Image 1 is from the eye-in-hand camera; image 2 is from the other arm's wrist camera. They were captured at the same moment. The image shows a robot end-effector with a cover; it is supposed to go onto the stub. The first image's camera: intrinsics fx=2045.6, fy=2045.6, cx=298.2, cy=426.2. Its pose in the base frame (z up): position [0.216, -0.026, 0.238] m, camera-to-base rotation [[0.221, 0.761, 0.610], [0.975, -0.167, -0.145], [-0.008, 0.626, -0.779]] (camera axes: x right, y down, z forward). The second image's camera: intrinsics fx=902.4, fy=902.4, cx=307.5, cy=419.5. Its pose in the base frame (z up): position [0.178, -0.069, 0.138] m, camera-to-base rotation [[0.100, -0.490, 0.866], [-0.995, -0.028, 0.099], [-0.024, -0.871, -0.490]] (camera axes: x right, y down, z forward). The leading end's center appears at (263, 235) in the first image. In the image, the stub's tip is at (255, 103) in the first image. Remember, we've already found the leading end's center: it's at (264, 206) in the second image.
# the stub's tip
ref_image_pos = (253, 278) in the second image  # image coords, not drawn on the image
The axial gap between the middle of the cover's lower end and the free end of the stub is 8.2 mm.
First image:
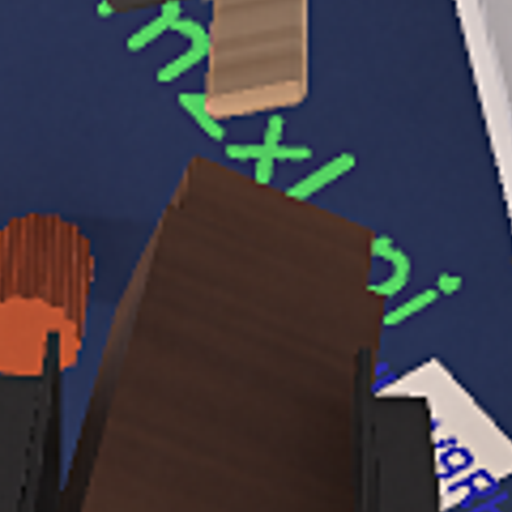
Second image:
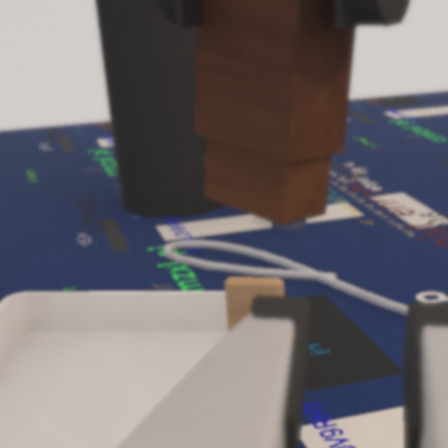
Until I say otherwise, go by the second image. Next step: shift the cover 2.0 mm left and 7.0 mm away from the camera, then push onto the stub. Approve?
No. That move goes the wrong way. Tilt the cover's rear end 6.0 degrees left, pivoting on its leading end. Turn it 36.5 degrees counterclockwise, as seen from its rear end. Move the cover 2.0 mm left and 7.0 mm toward the camera. Then slide it straight on.

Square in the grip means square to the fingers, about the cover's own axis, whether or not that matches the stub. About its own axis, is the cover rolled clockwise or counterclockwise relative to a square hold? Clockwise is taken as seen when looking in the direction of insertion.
clockwise

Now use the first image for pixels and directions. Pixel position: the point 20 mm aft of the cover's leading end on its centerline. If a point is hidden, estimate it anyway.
(229, 394)

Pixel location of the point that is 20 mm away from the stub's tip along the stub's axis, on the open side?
(248, 241)

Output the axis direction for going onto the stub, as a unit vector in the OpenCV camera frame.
[0.01, -0.63, 0.78]

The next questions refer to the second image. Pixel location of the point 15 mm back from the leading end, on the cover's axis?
(271, 95)

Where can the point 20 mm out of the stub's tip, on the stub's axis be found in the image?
(245, 131)

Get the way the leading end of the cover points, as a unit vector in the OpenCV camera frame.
[-0.08, 0.87, 0.49]

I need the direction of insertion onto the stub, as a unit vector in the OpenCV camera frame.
[0.02, 0.87, 0.49]

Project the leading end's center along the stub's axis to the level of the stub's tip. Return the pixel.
(267, 261)

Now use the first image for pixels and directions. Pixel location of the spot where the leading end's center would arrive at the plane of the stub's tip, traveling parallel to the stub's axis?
(265, 180)
